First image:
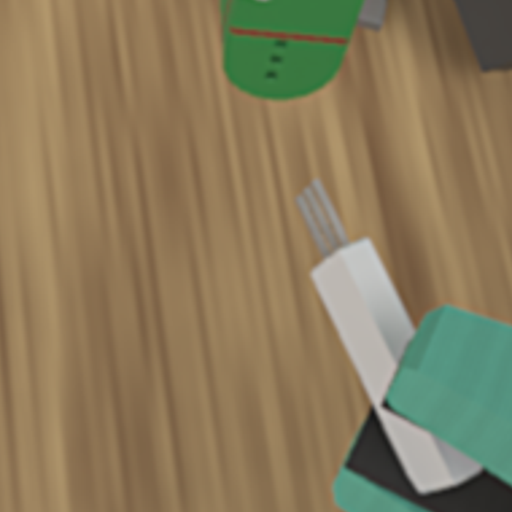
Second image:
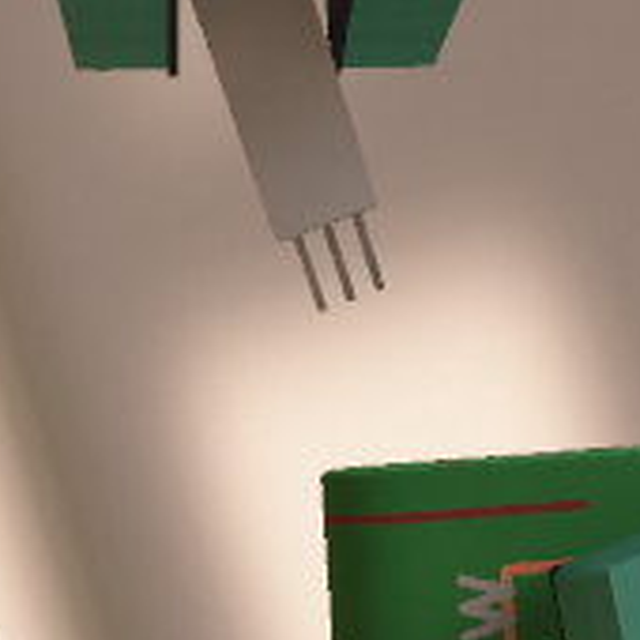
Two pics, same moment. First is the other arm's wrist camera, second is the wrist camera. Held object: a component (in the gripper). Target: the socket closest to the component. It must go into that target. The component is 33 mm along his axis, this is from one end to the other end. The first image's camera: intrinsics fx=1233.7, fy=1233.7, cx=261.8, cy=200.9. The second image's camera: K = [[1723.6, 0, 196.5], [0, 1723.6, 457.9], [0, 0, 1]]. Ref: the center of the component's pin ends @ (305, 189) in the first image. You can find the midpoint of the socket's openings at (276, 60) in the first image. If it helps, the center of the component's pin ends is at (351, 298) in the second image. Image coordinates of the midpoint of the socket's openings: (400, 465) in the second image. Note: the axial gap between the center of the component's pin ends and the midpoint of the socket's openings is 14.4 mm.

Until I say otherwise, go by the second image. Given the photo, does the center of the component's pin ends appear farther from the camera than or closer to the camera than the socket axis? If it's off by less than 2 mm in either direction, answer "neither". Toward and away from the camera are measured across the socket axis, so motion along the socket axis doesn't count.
Closer
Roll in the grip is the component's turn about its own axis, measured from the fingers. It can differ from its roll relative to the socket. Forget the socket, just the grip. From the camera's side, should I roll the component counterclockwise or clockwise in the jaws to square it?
clockwise
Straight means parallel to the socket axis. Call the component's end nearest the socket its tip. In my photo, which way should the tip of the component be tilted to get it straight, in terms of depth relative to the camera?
Toward the camera
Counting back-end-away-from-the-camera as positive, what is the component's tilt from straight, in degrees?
-30 degrees
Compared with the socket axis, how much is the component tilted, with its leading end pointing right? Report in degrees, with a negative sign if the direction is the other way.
+13
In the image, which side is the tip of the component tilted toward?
Right
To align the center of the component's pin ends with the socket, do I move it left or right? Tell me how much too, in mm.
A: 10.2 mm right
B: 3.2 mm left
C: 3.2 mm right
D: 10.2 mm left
C
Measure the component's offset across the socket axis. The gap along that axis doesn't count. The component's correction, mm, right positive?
3.2 mm
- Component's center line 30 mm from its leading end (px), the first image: (435, 453)
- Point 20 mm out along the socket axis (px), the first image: (287, 210)
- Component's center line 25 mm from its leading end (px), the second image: (258, 19)
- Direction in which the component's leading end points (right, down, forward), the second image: [0.33, 0.81, 0.49]
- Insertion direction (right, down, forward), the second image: [0.07, 1.00, 0.04]
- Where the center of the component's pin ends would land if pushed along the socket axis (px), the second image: (363, 470)
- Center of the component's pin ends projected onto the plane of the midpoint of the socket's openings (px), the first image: (296, 85)
